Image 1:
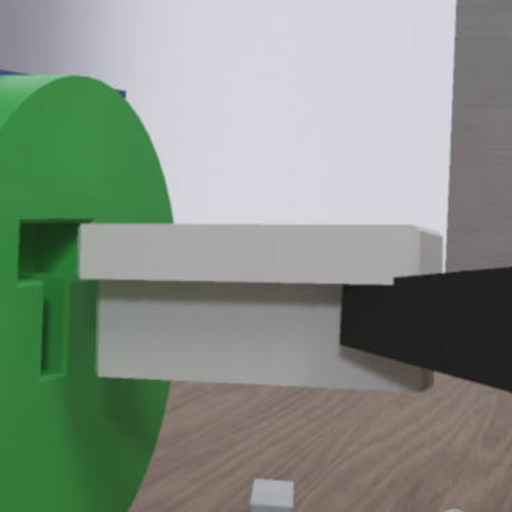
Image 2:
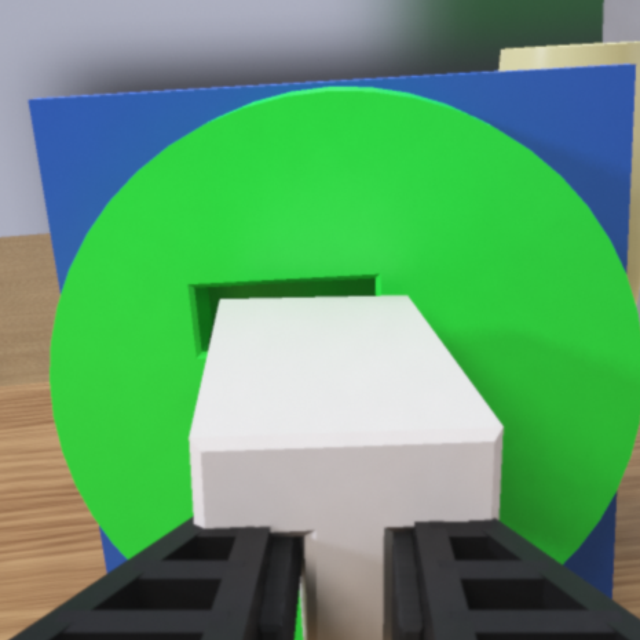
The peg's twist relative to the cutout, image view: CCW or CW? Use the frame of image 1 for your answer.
CW
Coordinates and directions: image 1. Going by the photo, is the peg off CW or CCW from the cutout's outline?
It's off 3.2° CW.
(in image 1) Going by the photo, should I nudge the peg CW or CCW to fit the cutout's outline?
Nudge it 3.2° CCW.
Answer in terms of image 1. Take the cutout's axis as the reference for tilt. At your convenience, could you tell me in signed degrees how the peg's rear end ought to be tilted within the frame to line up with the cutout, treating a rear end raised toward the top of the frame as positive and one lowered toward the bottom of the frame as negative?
-3.0°
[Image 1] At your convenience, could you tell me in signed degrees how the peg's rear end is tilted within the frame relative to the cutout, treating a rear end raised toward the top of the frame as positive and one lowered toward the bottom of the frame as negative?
+3.0°
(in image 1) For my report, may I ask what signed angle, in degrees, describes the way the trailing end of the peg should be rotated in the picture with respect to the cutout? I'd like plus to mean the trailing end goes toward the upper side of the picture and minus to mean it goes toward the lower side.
-3.0°
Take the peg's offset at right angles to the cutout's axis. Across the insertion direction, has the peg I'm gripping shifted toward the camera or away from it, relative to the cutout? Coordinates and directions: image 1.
It has shifted away from the camera.
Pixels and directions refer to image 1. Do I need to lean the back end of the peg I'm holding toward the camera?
Yes.
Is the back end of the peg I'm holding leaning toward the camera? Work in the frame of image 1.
No.
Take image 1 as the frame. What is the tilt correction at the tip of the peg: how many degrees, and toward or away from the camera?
5.2° away from the camera
